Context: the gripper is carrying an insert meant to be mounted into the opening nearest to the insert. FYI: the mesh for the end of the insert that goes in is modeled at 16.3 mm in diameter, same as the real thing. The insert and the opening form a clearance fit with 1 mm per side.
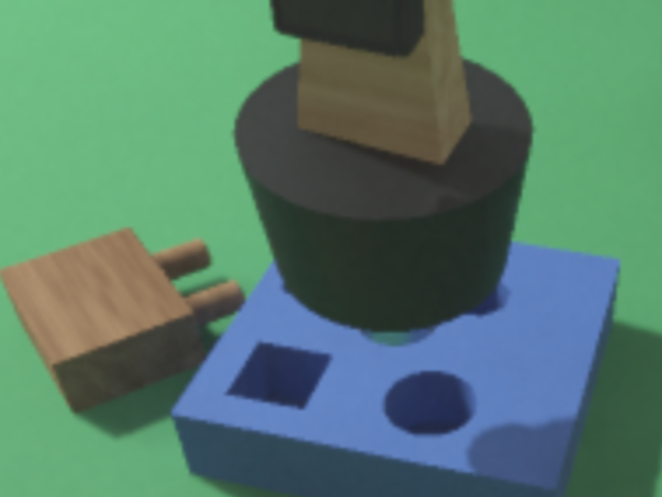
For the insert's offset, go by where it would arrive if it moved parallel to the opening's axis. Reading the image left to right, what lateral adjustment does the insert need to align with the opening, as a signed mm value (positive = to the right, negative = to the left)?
+5 mm
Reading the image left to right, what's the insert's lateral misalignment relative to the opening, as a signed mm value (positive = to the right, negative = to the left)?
-5 mm
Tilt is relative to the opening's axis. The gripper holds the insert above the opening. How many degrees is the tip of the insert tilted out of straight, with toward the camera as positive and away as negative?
-5°
